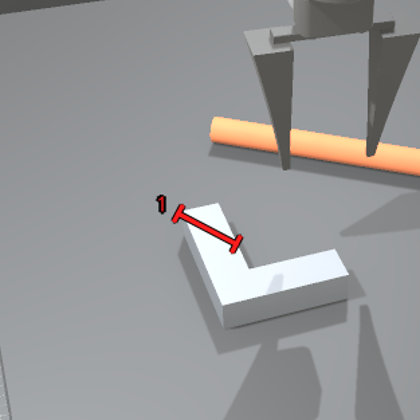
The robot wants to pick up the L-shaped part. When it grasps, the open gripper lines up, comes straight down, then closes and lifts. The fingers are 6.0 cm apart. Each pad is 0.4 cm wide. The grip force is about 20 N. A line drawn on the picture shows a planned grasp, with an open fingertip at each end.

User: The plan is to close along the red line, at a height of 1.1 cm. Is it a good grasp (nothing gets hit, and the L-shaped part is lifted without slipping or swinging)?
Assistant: No.
